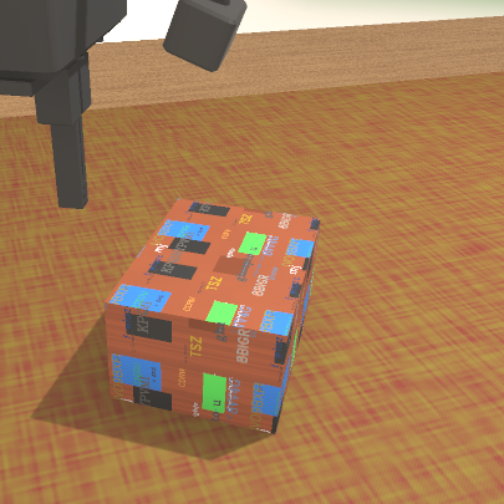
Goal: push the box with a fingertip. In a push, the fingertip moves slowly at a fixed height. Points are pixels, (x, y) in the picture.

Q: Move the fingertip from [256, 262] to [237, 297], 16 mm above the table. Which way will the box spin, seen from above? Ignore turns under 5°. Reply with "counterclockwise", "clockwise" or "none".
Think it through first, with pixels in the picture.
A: In the picture, it goes mostly down.
The center of mass is at [221, 303]. Projected to the push's height, it's at [220, 327].
The push's line passes through the center of mass.
Pushing down, through the center of mass, slides it with almost no turn.
Answer: none
